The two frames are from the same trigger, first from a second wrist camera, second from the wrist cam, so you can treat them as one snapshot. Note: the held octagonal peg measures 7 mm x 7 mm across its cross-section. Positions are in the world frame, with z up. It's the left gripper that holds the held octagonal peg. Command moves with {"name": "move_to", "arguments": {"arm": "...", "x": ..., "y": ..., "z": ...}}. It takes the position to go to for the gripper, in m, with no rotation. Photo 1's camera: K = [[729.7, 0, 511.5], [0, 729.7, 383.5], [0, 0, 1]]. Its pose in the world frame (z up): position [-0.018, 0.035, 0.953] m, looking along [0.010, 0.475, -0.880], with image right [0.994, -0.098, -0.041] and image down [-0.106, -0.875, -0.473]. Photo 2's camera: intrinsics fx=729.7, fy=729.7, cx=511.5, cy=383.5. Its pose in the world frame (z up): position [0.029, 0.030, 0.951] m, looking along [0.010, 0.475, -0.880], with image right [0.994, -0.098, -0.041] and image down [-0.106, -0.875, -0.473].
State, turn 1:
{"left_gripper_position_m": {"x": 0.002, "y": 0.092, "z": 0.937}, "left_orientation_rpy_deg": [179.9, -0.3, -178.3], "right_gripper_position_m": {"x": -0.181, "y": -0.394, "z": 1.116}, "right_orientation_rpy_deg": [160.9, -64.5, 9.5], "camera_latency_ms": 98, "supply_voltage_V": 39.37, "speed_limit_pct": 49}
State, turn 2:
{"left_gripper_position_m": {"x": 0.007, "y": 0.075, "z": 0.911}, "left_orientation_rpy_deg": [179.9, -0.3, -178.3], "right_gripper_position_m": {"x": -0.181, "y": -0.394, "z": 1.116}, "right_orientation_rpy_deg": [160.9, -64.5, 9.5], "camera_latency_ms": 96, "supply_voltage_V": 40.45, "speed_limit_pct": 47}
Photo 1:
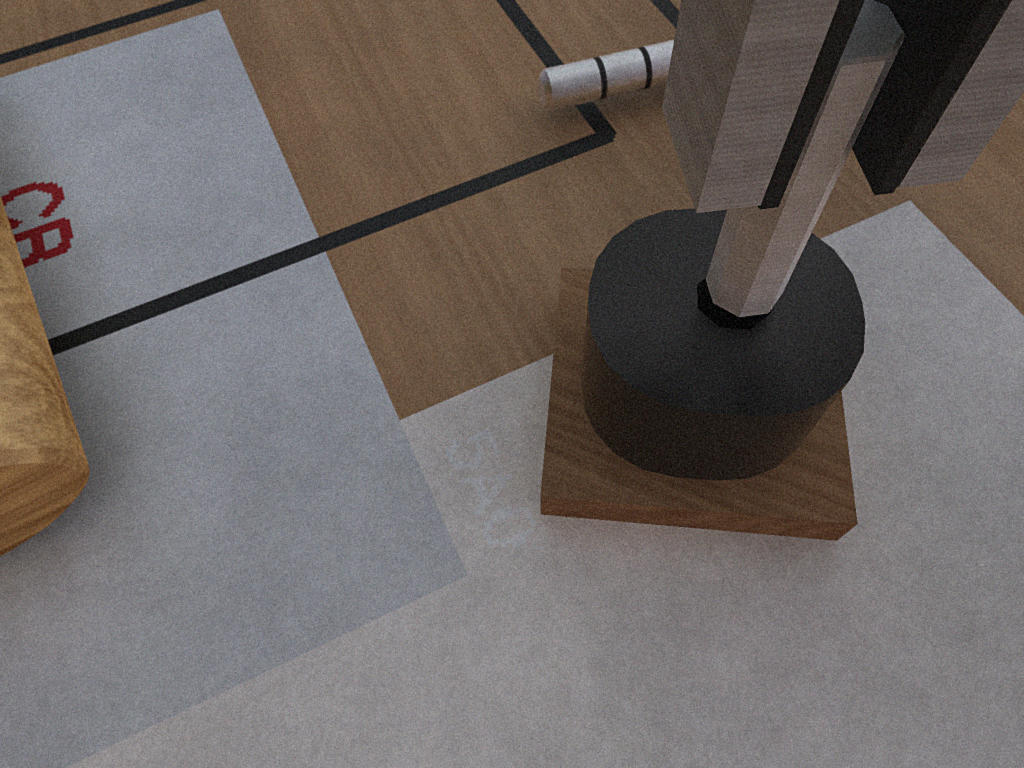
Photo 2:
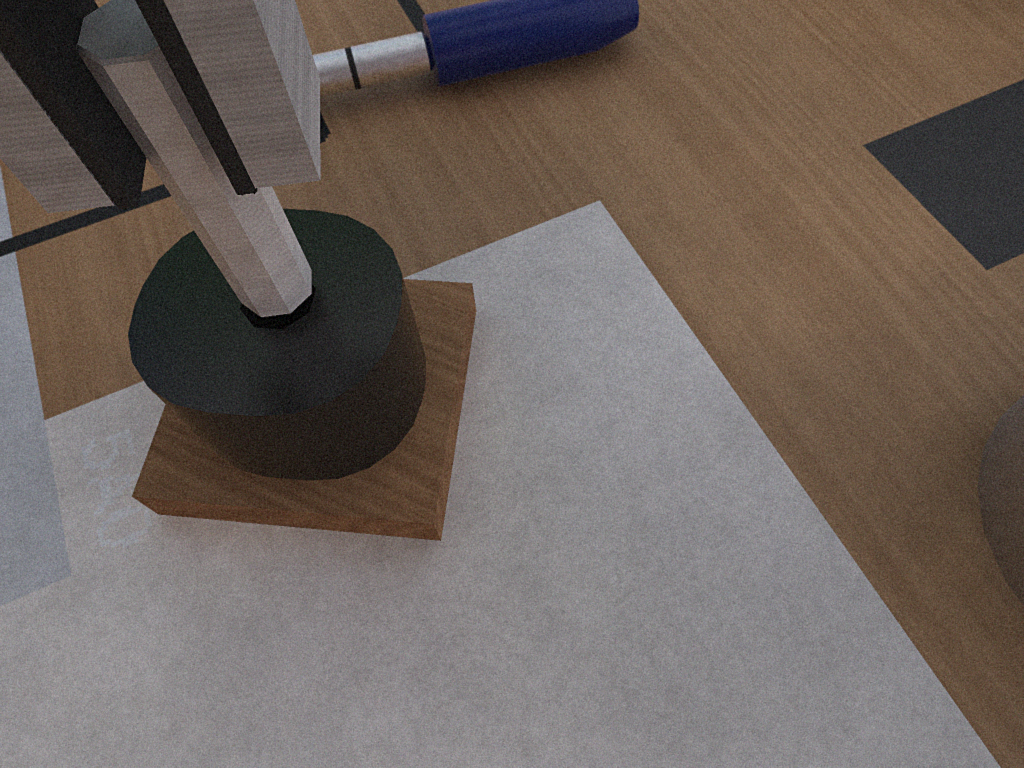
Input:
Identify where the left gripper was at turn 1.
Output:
{"x": 0.002, "y": 0.092, "z": 0.937}
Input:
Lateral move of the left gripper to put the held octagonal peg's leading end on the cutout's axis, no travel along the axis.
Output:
{"name": "move_to", "arguments": {"arm": "left", "x": 0.006, "y": 0.075, "z": 0.911}}
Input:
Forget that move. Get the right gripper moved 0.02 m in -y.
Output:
{"name": "move_to", "arguments": {"arm": "right", "x": -0.181, "y": -0.414, "z": 1.116}}
